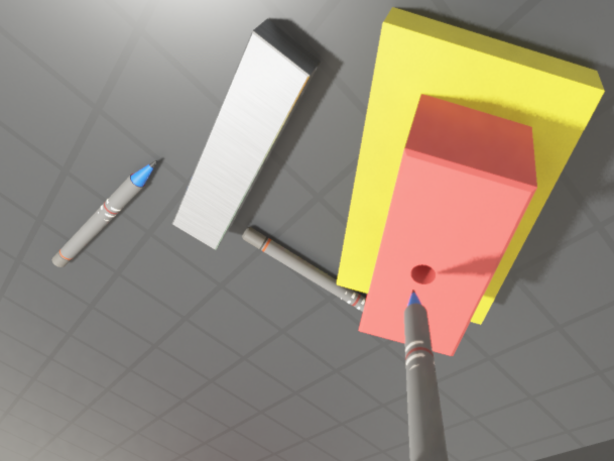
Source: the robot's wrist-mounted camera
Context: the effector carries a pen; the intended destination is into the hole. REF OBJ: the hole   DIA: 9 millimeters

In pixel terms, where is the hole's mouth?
(423, 274)
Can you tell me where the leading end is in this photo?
(413, 290)
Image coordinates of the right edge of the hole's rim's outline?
(435, 276)
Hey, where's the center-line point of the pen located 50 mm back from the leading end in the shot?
(421, 373)
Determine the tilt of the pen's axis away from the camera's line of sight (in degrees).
24°
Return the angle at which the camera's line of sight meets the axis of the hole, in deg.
39°
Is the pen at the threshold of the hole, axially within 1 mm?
No
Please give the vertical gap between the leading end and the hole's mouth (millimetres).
11 mm
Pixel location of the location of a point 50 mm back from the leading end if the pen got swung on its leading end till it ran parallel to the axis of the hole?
(389, 411)
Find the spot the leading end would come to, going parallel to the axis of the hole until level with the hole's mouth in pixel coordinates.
(417, 269)
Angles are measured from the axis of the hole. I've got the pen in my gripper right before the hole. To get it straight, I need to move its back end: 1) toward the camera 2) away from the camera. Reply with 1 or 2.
2
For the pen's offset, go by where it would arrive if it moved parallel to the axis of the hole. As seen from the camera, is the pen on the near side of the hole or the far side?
near
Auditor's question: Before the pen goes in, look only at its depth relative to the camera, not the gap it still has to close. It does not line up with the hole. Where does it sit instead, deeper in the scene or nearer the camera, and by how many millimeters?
Nearer the camera, 2 mm
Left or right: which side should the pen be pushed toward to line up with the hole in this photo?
right
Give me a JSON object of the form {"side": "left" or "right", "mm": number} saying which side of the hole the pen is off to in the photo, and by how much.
{"side": "left", "mm": 2}
